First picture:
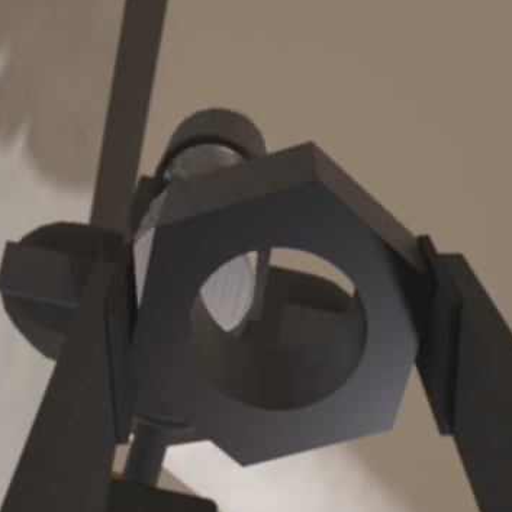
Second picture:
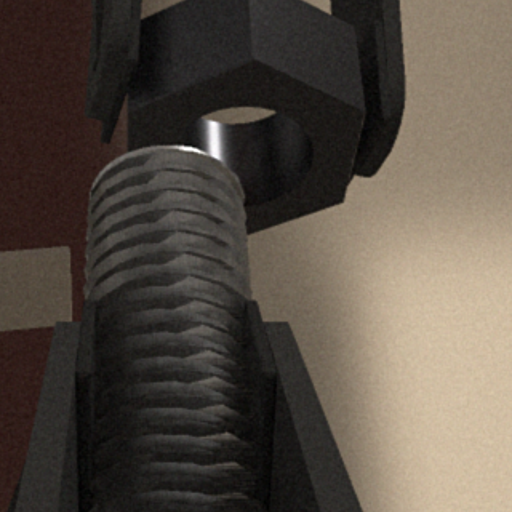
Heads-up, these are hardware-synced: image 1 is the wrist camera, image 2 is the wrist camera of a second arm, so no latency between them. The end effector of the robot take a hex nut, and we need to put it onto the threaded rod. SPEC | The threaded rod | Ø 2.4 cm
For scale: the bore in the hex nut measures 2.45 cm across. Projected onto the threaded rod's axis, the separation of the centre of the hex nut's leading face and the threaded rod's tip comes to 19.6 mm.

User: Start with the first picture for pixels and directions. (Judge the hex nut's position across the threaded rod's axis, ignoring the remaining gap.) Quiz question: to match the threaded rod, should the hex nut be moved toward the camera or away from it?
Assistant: Away from it

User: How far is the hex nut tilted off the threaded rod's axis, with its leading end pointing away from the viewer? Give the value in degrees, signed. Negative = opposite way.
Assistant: -3

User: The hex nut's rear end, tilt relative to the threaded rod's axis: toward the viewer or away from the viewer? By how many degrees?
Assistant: 3 degrees away

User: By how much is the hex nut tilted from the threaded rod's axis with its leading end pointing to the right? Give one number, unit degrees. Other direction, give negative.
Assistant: 0
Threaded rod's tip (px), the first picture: (188, 283)
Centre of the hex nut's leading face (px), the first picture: (276, 277)
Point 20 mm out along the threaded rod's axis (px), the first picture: (178, 323)
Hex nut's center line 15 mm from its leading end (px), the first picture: (277, 316)
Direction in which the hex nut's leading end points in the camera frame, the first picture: [0.03, -0.39, 0.92]
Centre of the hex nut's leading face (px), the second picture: (240, 159)
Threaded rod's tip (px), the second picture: (165, 198)
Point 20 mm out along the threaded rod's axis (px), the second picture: (163, 108)
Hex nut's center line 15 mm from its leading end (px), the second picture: (237, 96)
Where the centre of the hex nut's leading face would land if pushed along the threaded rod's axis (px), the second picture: (247, 246)
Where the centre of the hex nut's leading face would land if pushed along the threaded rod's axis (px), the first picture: (276, 241)

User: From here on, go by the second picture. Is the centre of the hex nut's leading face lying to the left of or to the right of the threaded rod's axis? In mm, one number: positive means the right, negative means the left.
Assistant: +12

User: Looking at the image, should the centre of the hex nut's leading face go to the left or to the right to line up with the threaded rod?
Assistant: Left
